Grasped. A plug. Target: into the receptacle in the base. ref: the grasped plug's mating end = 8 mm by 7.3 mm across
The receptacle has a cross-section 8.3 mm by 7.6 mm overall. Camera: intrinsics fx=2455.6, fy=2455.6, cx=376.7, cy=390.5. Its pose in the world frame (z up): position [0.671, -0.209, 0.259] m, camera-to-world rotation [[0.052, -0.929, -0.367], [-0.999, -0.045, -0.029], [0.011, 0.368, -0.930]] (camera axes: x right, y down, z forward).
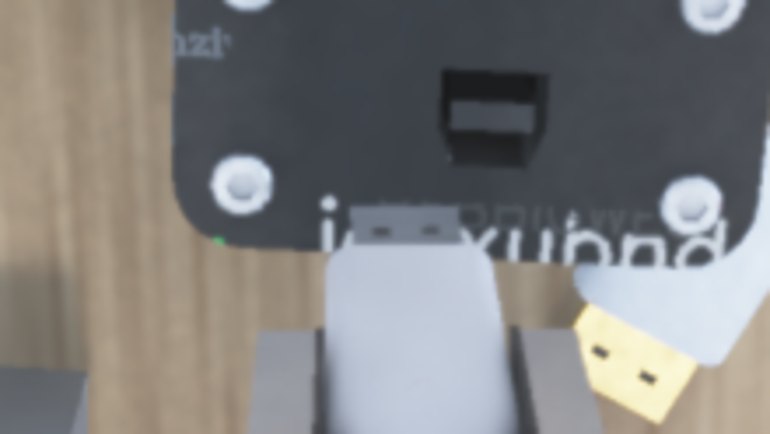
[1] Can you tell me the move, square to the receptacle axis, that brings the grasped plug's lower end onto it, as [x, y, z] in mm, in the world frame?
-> [8.8, -6.5, 0.0]

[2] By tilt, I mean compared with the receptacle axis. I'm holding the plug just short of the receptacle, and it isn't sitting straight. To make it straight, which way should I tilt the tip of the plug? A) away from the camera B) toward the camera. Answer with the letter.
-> A

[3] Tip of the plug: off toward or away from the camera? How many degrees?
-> Toward, 2°

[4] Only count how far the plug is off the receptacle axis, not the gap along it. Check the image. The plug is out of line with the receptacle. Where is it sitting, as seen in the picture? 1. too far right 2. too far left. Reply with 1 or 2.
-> 2

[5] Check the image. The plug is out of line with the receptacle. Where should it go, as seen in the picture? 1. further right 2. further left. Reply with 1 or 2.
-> 1

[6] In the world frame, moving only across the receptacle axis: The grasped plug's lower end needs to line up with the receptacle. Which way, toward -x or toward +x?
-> +x

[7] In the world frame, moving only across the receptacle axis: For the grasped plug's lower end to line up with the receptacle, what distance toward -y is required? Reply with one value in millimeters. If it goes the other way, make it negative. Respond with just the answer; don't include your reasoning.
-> 7

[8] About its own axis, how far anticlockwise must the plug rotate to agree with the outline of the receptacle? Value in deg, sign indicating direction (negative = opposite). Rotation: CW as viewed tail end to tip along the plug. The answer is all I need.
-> -3

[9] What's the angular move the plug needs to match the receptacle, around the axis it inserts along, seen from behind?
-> 3 degrees clockwise

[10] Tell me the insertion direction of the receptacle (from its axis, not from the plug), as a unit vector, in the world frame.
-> [0.00, 0.00, -1.00]

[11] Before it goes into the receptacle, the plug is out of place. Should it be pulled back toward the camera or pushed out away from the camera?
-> Pulled back

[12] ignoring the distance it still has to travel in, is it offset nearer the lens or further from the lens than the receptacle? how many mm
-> further from the lens, 7 mm
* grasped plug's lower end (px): [403, 251]
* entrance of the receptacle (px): [492, 119]
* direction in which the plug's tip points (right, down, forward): [-0.02, -0.40, 0.92]
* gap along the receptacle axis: 7 mm
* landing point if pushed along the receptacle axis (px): [402, 224]
